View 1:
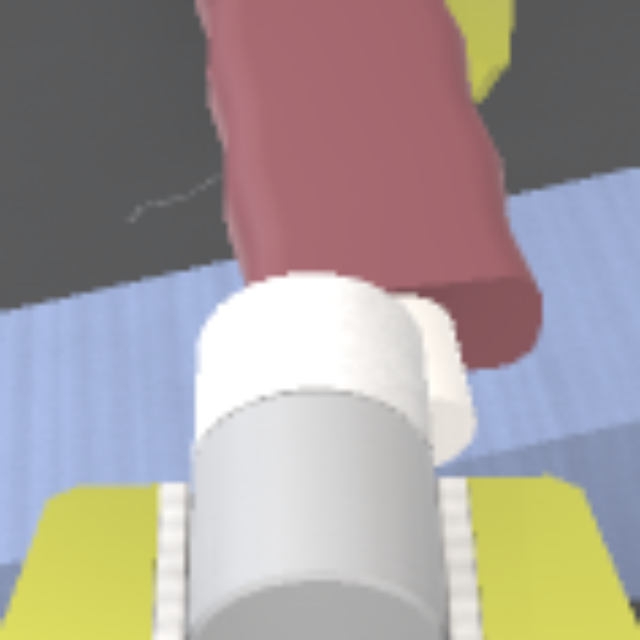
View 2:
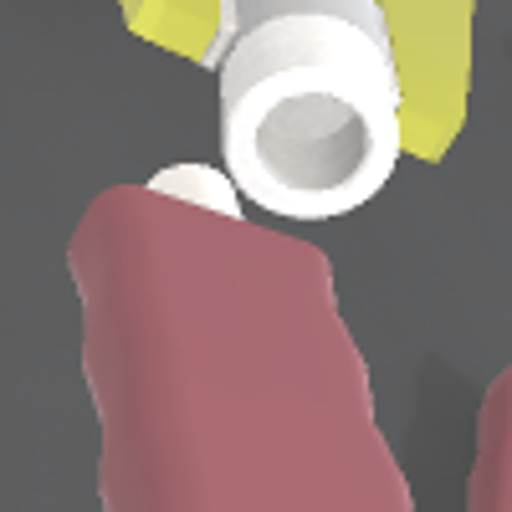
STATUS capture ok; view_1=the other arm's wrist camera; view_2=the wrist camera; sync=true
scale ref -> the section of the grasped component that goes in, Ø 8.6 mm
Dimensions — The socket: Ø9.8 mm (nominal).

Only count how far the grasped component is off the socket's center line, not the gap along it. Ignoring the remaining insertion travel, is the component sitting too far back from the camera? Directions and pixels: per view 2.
Yes.
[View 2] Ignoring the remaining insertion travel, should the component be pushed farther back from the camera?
No.
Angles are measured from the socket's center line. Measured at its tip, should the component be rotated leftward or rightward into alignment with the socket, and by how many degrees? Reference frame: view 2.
Rightward, 8°
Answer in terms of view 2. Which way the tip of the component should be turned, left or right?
It should be turned to the right.
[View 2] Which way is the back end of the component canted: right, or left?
It's canted right.
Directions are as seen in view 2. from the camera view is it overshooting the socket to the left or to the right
to the left
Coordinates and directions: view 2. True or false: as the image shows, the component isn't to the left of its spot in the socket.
False
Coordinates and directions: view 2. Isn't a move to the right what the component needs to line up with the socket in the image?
Yes
